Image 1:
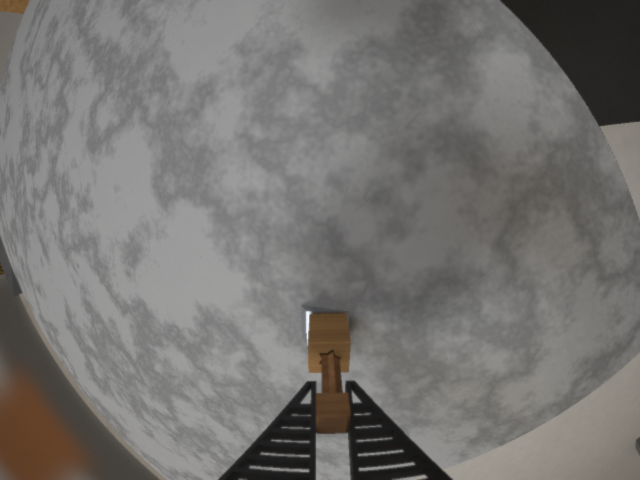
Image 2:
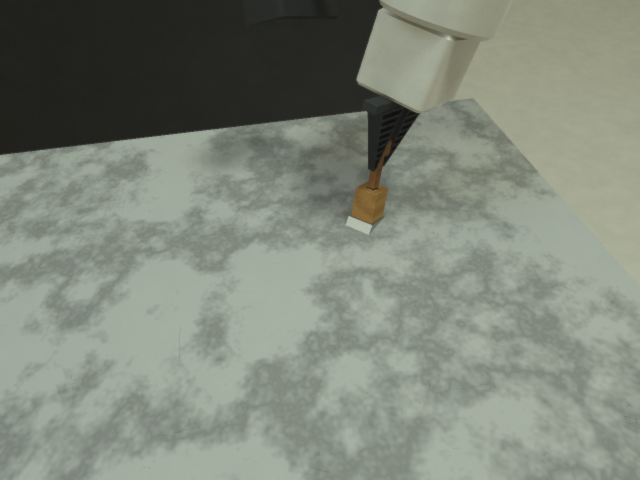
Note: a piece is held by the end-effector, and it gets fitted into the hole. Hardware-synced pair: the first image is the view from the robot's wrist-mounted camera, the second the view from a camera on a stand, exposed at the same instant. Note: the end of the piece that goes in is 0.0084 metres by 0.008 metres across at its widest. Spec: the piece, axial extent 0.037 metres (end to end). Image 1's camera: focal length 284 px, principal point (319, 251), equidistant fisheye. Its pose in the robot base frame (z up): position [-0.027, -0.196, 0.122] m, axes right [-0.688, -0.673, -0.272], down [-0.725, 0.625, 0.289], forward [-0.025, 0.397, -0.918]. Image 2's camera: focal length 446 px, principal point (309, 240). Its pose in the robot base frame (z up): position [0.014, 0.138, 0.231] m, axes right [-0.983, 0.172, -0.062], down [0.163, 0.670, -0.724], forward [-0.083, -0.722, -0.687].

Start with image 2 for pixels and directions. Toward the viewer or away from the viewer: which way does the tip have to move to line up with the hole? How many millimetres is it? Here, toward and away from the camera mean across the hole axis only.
0 mm

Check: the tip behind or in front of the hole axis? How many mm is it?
0 mm
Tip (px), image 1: (329, 358)
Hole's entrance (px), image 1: (329, 358)
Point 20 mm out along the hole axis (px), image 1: (330, 390)
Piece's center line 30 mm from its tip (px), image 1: (332, 410)
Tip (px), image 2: (372, 187)
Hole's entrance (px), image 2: (372, 187)
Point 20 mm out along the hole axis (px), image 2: (377, 162)
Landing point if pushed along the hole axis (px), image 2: (372, 187)
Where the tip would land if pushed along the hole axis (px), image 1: (329, 358)
